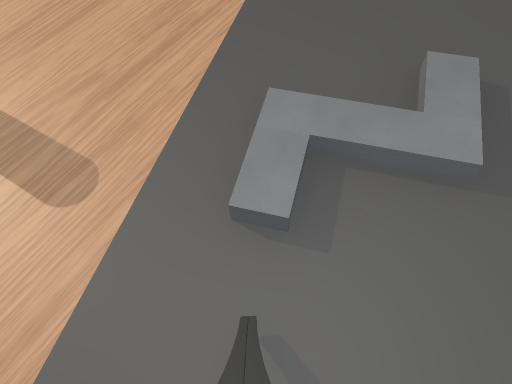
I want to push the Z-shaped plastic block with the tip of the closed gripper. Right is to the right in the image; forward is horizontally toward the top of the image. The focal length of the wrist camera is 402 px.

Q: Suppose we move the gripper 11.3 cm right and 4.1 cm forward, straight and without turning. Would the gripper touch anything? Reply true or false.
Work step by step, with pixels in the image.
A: Path of the gripper's tip: (248, 319) to (499, 225)
Height above the table: 0.6 cm to 0.6 cm
Nothing is in the way.
Answer: false
